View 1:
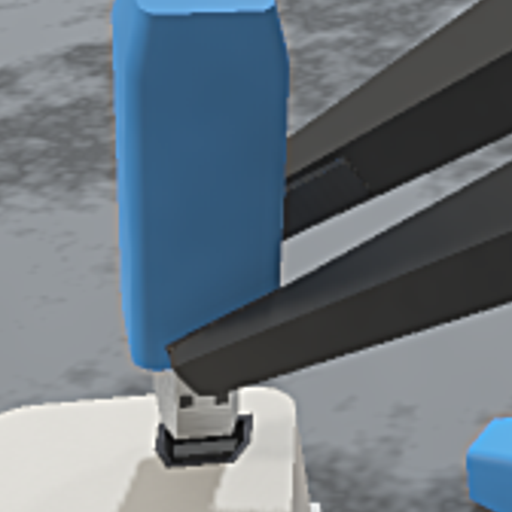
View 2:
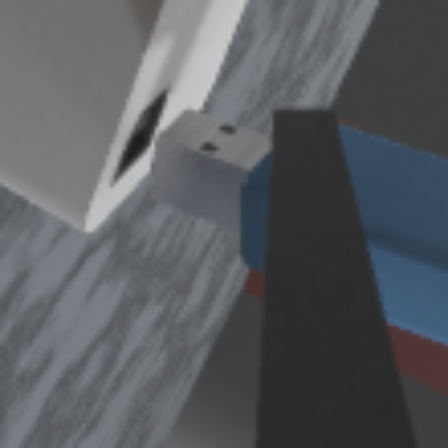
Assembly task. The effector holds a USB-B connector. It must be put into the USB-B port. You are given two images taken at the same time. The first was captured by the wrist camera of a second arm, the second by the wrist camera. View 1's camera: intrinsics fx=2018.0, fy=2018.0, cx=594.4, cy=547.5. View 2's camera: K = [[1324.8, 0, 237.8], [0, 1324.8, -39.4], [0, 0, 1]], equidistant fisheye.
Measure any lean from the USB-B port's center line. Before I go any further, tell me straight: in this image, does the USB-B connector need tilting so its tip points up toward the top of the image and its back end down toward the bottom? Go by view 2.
Yes
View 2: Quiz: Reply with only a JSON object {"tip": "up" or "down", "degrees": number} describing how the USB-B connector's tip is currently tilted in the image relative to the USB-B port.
{"tip": "down", "degrees": 7}
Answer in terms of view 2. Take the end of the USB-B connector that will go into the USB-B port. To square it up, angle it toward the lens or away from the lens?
Toward the lens
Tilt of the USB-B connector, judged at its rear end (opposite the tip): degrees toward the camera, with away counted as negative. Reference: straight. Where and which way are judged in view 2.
17°
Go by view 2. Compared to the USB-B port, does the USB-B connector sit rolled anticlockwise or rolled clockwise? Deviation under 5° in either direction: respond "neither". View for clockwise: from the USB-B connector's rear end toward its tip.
anticlockwise
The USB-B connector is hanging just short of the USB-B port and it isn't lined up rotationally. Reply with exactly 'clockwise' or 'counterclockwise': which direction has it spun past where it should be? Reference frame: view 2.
counterclockwise
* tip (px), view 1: (198, 412)
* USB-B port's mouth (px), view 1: (203, 441)
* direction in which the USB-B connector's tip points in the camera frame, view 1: [-0.15, 0.64, 0.75]
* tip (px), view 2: (172, 149)
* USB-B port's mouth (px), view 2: (142, 133)
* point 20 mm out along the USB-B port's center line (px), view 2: (314, 225)
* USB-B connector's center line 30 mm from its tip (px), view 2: (440, 248)
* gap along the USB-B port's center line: 3.5 mm
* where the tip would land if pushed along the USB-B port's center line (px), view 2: (142, 133)
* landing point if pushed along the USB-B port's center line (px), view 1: (204, 441)
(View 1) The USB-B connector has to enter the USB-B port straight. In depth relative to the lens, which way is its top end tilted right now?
Toward the lens
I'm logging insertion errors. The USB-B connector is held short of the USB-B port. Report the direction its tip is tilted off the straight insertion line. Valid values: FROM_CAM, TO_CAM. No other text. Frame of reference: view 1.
FROM_CAM
